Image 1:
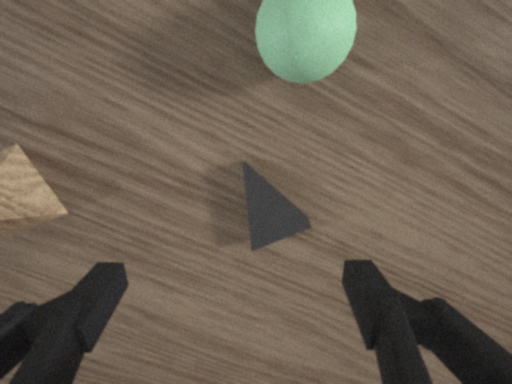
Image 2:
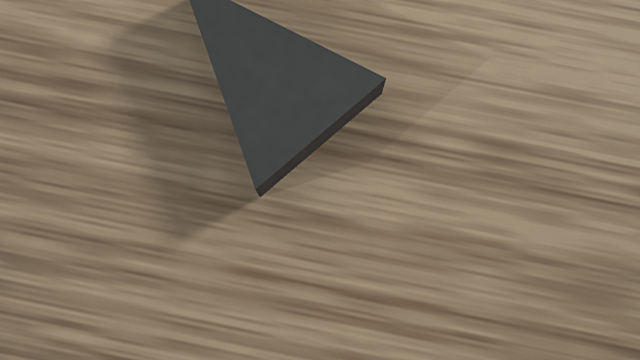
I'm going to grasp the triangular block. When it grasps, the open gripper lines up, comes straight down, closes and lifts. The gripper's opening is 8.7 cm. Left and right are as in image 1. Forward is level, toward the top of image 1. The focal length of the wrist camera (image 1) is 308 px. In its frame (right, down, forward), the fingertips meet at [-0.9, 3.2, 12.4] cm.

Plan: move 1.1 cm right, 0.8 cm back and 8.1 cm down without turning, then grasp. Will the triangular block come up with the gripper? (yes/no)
no

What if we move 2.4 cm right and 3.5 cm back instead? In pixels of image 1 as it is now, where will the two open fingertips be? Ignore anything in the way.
[194, 336] and [388, 334]

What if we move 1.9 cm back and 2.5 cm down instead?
[152, 271] and [325, 269]
